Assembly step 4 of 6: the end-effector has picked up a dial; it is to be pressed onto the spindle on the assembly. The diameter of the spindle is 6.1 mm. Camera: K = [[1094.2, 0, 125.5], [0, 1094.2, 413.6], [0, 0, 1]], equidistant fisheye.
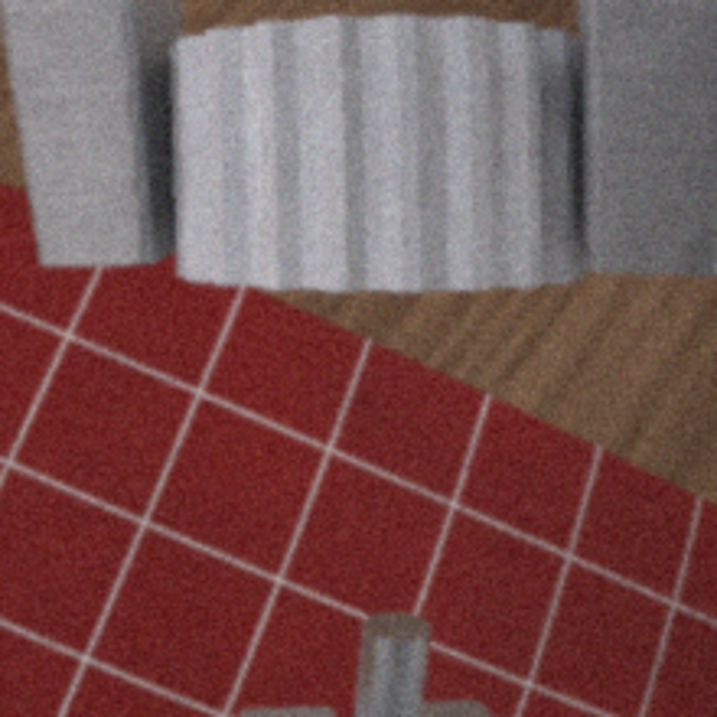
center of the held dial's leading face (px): [380, 270]
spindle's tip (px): [397, 626]
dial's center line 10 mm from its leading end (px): [378, 141]
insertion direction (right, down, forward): [0.00, 0.97, 0.24]
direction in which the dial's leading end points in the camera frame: [0.04, 0.98, 0.21]
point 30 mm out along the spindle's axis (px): [420, 282]
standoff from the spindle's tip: 31.2 mm
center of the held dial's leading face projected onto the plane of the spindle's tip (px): [358, 642]
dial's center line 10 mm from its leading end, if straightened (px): [384, 141]
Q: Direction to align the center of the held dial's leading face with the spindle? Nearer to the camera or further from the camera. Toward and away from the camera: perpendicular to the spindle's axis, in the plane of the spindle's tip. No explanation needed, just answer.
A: further
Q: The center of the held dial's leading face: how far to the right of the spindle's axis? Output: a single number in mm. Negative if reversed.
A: -3.2
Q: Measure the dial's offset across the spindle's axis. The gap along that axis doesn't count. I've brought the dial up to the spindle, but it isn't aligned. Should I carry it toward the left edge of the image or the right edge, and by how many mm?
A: The right edge, 3.2 mm
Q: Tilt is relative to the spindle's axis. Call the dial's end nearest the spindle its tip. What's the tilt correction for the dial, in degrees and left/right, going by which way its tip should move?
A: 2° left
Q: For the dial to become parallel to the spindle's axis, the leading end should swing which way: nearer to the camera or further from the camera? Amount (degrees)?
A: 1 deg further
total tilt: 3 deg
